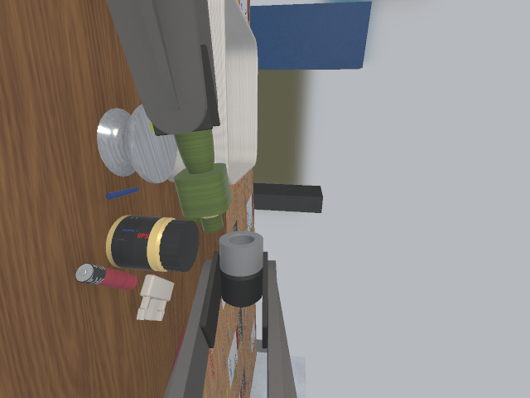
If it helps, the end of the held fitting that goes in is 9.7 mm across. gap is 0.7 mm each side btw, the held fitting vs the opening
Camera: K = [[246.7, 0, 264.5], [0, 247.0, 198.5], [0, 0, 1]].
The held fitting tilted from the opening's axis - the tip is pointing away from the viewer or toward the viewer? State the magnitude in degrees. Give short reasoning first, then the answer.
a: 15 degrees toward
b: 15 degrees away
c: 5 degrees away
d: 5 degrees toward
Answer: If it were straight, the held fitting would be seen about 70° from end-on
It's seen about 65° from end-on
Its back end leans 70 - 65 = 5° toward the viewer, so its tip points away from the viewer
So: c
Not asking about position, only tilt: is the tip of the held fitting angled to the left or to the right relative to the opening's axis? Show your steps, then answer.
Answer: Tip at (213, 228)
30 mm back along its center line: (200, 167)
If it were straight, that would be at (210, 165)
The difference has a component of 9.8 px to the left
At about 2.32 px/mm, that's 9.8 / 2.32 = 4.2 mm
Its back end leans asin(4.2 / 30) = 8° that way, so its tip points to the right
So: right
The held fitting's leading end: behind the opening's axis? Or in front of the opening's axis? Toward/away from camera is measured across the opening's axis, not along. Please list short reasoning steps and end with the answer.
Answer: Tip at (213, 228), opening at (241, 238)
Gap along the axis ≈ 1.0 mm
Pushed straight in, it lands at (213, 230)
Its miss has a component of 10.2 px away from the viewer
Scale that way ≈ 0.82 px/mm
Offset = 10.2 / 0.82 = 12.4 mm
So: behind
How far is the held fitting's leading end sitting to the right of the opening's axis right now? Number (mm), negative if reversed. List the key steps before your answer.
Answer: Tip at (213, 228), opening at (241, 238)
Gap along the axis ≈ 1.0 mm
Pushed straight in, it lands at (213, 230)
Its miss has a component of 27.4 px to the left
Scale that way ≈ 2.21 px/mm
Offset = 27.4 / 2.21 = 12.4 mm
So: -12.4
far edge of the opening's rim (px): (240, 234)
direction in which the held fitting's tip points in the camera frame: [0.11, 0.93, 0.36]
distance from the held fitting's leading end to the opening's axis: 17.6 mm
